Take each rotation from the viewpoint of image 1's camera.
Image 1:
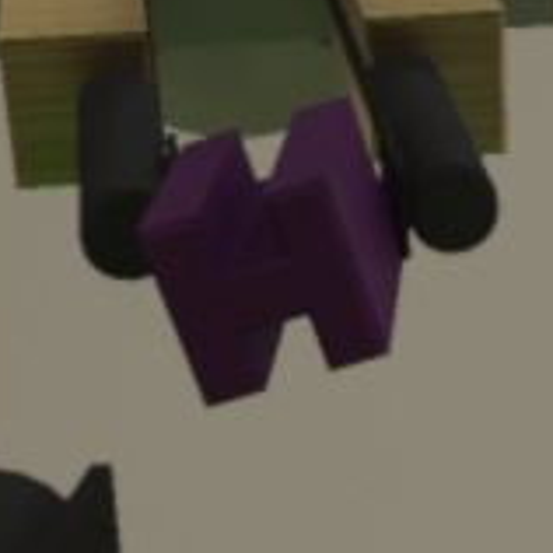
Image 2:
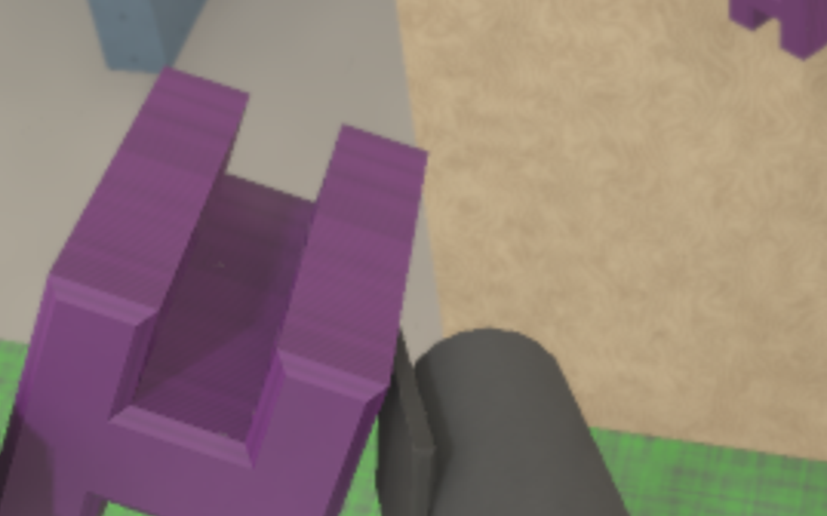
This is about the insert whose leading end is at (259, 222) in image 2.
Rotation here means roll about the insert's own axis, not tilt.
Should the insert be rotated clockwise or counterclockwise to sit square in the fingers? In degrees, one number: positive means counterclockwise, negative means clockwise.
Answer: -15
